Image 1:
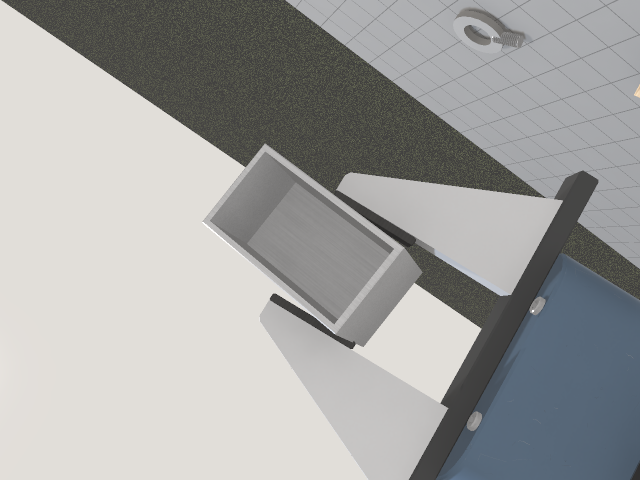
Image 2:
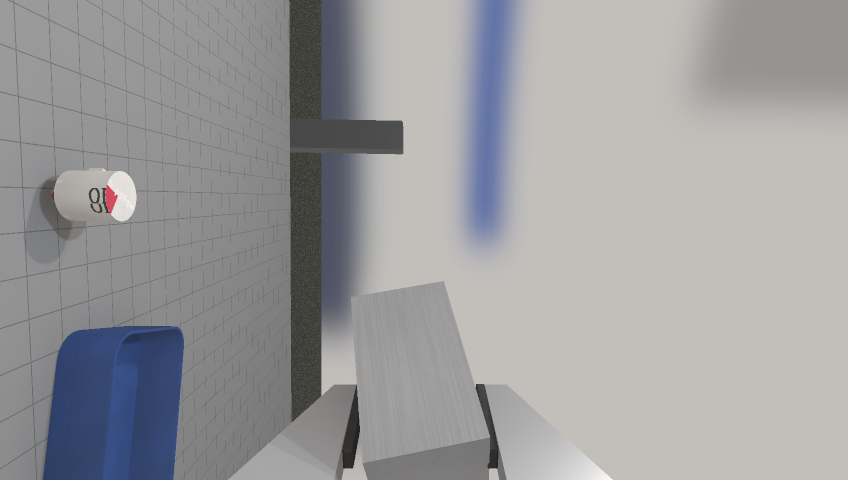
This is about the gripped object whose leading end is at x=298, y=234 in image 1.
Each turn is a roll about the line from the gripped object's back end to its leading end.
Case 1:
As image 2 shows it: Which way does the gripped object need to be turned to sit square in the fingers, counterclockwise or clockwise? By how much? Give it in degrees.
clockwise, 9.5°
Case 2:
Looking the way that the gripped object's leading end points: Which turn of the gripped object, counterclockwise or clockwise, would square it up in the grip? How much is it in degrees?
clockwise, 9.5°
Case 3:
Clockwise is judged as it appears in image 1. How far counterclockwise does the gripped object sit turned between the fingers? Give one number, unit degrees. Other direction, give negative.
-9.5
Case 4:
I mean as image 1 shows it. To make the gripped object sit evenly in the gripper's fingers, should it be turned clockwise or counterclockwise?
counterclockwise
